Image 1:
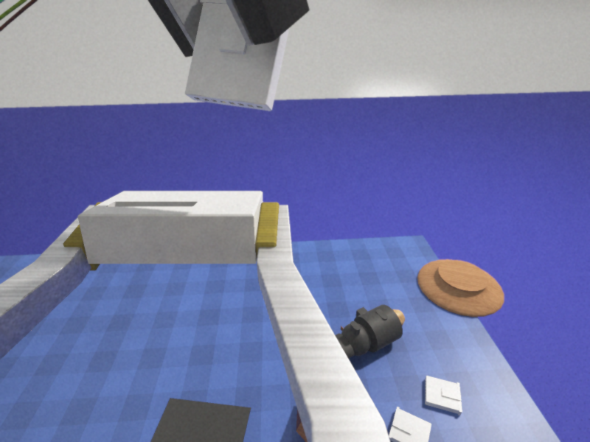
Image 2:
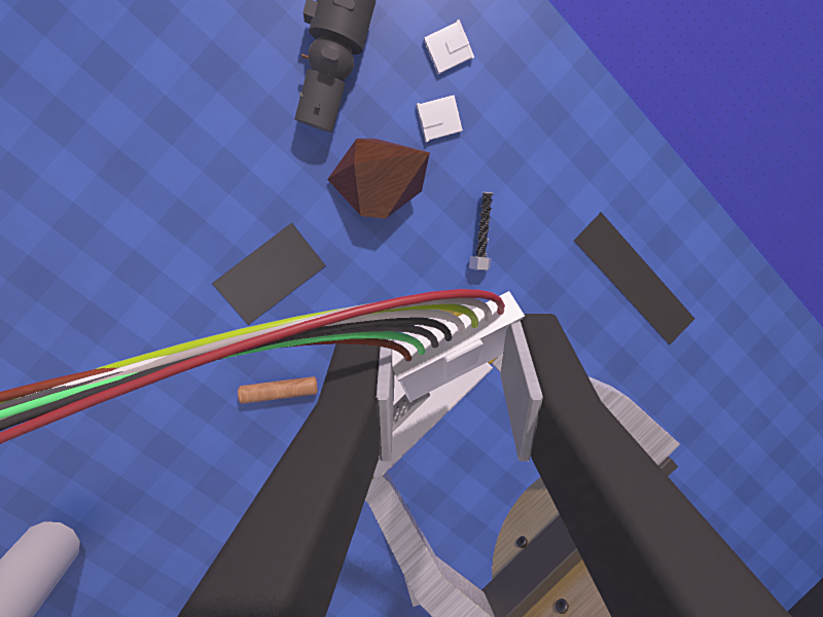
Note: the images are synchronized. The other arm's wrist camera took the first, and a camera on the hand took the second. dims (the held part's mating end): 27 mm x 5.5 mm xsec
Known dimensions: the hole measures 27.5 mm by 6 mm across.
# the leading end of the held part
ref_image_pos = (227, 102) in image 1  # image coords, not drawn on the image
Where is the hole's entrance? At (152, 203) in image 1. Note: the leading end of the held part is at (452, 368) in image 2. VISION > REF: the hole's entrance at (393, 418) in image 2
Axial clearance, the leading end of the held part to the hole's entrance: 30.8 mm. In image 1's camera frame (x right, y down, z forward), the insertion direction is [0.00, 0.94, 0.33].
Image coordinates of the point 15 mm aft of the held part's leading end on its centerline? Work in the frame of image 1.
(237, 53)

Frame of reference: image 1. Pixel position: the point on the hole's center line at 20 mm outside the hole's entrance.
(143, 140)

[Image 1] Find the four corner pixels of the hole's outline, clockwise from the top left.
(105, 206), (114, 201), (198, 201), (192, 206)

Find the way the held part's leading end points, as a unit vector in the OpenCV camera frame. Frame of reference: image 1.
[-0.21, 0.98, 0.03]

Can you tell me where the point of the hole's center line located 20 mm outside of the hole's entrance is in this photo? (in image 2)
(391, 435)

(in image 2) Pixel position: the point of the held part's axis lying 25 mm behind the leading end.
(454, 341)

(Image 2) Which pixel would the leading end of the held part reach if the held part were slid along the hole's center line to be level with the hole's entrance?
(444, 355)

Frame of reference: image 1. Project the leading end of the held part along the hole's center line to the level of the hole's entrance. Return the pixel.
(233, 201)

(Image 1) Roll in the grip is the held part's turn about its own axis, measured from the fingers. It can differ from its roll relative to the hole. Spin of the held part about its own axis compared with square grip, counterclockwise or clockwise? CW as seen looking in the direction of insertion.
counterclockwise

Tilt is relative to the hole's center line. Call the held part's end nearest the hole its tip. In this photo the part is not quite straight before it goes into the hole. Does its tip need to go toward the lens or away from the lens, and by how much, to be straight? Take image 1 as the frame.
Away from the lens, 13°

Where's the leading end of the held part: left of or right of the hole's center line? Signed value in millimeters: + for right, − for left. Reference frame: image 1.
25.3

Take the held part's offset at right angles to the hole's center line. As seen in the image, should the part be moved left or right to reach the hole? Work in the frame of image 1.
Left

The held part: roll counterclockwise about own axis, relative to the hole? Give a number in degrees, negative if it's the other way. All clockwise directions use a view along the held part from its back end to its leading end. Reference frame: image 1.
-17

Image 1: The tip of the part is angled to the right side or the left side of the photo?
It is angled to the left side.

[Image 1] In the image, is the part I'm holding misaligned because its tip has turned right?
No

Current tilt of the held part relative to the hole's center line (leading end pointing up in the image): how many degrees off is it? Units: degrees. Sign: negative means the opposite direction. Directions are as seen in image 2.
-21

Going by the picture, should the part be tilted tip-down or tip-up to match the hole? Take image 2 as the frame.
tip-up
